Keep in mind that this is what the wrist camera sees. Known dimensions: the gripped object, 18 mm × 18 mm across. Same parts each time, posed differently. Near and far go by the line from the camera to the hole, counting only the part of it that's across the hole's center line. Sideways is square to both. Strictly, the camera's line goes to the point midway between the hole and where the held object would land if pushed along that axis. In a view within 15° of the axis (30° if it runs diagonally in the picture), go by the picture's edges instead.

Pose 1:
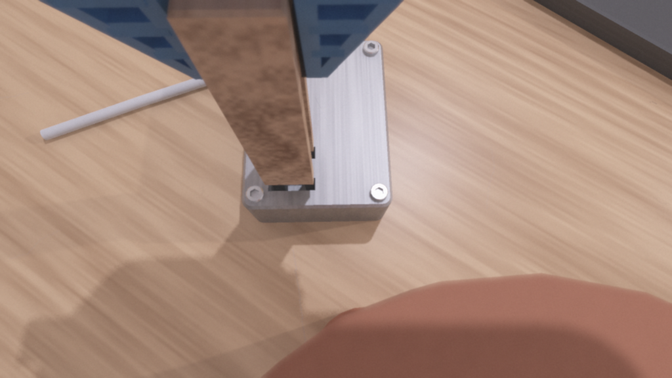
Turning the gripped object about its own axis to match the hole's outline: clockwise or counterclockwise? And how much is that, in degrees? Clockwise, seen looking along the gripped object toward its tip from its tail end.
0 degrees
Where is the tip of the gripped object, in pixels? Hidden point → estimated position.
(290, 162)

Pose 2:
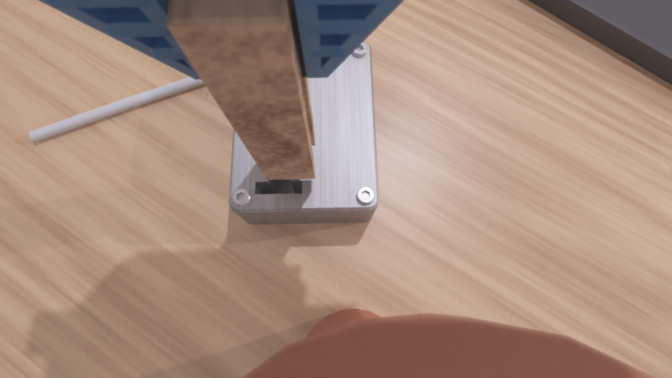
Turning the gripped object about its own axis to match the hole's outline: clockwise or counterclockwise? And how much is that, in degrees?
0 degrees
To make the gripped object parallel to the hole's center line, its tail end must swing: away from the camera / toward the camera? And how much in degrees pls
1 degree away
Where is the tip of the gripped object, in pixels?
(291, 157)

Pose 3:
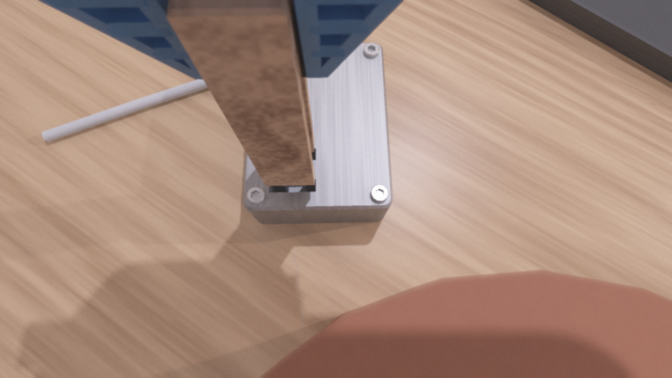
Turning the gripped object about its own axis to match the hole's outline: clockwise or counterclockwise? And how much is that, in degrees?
0 degrees
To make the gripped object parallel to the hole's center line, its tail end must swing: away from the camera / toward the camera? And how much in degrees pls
0 degrees
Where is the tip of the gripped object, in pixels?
(290, 163)
